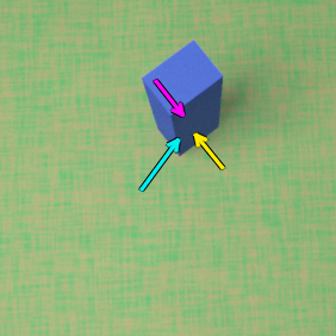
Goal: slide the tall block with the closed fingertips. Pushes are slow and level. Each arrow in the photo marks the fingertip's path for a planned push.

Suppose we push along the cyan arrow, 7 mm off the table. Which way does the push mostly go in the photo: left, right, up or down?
up

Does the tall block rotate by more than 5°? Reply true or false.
false
